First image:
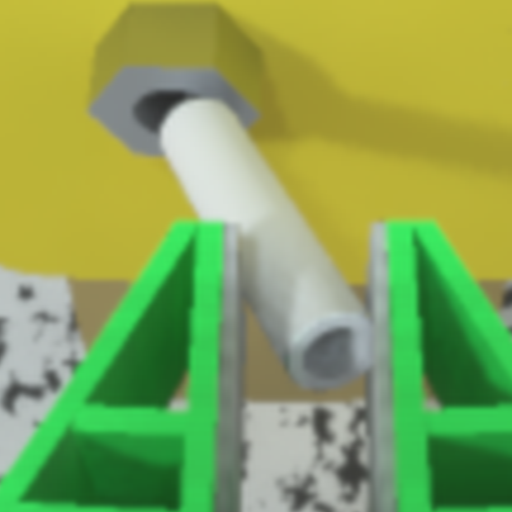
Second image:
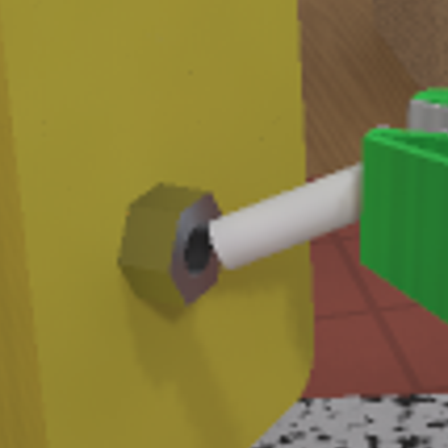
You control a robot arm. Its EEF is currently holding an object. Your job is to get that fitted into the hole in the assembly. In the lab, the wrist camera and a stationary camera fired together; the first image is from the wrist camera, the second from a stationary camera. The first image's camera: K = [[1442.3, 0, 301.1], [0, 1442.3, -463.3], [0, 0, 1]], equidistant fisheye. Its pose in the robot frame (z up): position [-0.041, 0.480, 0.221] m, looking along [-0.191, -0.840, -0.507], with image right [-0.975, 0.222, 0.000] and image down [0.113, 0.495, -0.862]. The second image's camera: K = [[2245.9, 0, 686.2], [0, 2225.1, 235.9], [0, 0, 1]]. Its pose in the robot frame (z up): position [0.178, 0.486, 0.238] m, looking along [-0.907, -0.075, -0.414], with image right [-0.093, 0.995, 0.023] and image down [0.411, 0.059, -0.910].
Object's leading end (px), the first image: (199, 133)
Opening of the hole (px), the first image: (173, 113)
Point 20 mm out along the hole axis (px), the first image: (156, 339)
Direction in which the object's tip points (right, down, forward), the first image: [-0.33, -0.10, 0.94]
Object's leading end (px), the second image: (221, 245)
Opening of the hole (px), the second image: (199, 248)
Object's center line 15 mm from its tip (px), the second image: (342, 198)
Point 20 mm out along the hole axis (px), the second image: (360, 275)
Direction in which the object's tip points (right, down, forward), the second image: [-0.93, 0.35, 0.11]
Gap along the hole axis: 1.7 mm
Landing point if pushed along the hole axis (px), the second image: (208, 243)
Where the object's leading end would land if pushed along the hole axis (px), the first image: (200, 115)

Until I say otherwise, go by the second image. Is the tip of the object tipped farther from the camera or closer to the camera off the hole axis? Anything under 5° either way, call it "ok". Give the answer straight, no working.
Closer

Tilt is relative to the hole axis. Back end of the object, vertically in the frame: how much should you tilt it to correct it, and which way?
30°, down

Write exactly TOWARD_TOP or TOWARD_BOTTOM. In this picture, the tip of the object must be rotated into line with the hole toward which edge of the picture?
TOWARD_TOP

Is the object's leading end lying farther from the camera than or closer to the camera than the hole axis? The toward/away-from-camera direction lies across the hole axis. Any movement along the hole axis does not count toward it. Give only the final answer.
Farther

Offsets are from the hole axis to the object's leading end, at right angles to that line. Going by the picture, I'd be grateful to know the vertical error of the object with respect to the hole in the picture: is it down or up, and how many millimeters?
Up, 0.8 mm

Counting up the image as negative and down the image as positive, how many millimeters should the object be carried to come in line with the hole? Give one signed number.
+0.8 mm
